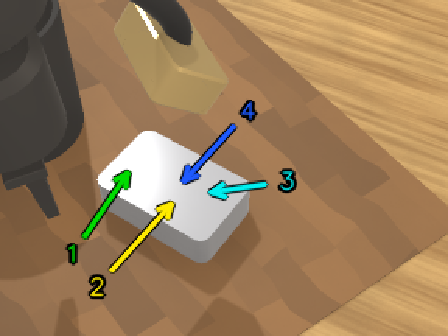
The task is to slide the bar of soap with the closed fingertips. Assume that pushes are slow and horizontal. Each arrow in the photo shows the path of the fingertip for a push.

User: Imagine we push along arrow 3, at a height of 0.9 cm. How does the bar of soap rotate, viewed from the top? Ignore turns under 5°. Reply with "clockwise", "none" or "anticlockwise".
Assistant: clockwise
